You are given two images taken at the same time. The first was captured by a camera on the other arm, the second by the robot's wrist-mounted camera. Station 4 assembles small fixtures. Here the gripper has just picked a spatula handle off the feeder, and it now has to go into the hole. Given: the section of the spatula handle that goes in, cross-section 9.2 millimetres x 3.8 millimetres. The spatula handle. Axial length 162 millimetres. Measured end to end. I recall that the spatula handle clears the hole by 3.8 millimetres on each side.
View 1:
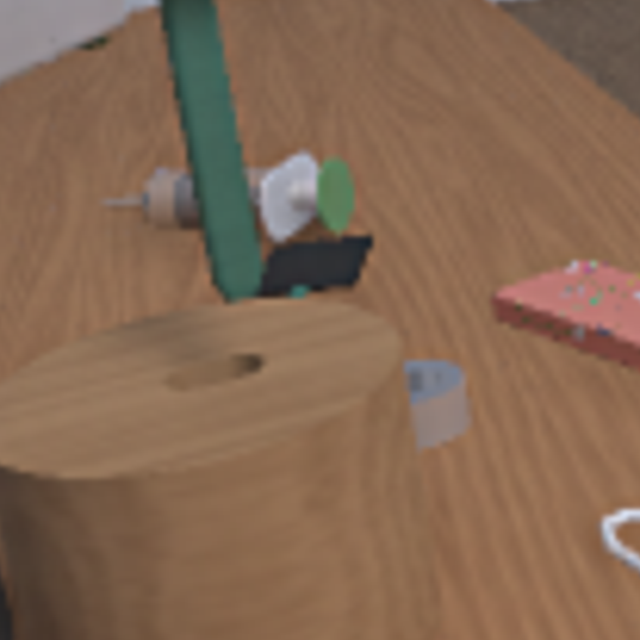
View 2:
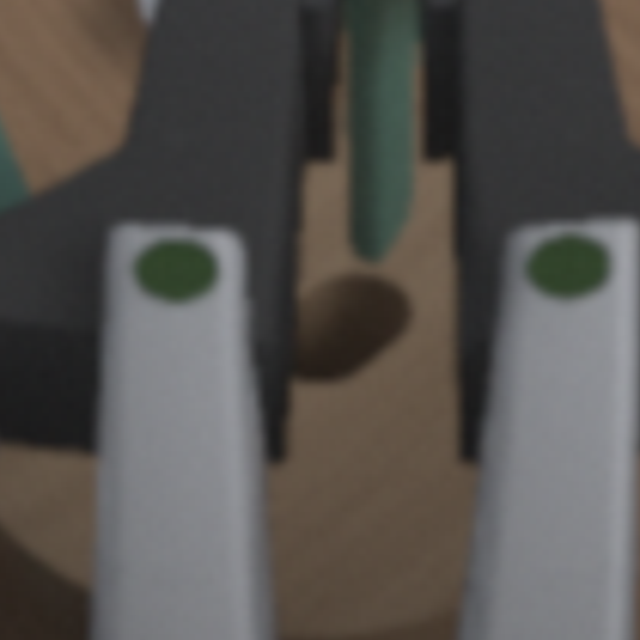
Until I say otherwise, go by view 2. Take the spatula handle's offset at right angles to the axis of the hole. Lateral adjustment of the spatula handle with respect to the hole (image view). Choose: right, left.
Left
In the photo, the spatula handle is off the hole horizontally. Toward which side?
The right side
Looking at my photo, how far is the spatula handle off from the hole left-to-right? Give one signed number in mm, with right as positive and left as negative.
+4.4 mm
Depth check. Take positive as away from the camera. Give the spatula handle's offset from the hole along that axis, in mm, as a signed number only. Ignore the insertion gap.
+5.3
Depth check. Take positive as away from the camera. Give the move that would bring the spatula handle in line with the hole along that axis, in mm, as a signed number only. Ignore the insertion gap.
-5.3
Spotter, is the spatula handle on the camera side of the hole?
No
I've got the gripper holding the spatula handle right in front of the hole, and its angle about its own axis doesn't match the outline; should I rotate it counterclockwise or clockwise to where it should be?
Rotate it 15.2° clockwise.
